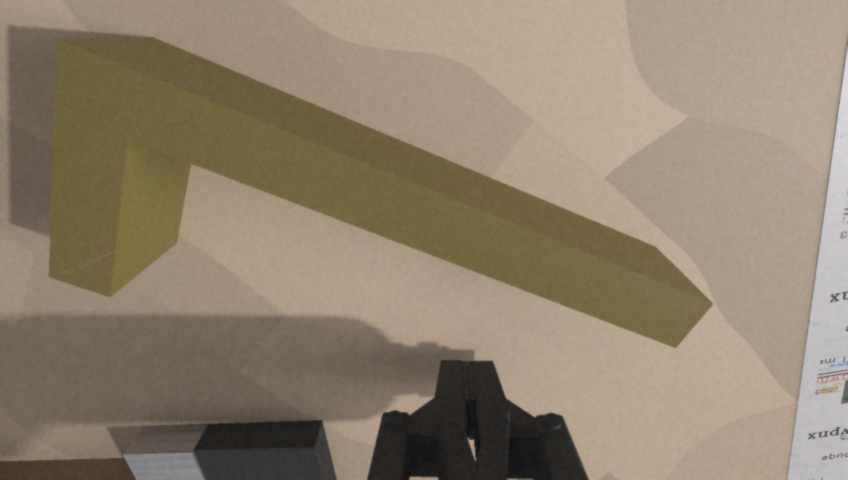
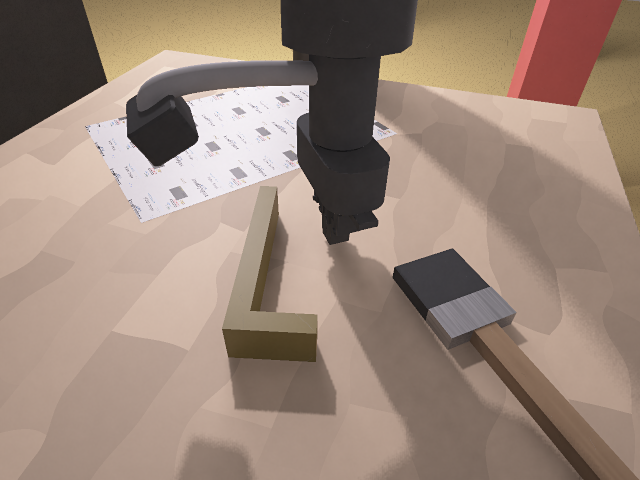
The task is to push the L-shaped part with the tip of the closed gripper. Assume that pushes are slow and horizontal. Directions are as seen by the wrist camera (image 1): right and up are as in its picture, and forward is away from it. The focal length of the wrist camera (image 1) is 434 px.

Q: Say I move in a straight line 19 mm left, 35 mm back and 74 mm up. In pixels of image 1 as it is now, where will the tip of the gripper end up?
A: (405, 138)

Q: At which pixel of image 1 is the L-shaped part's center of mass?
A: (349, 192)

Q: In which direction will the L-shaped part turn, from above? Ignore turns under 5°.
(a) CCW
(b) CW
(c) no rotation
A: a

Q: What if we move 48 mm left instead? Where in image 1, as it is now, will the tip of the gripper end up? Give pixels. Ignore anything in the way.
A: (323, 379)

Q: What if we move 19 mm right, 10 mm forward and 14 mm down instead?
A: (515, 408)

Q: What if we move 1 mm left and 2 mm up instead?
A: (463, 375)

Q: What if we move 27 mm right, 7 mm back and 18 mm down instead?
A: (551, 440)
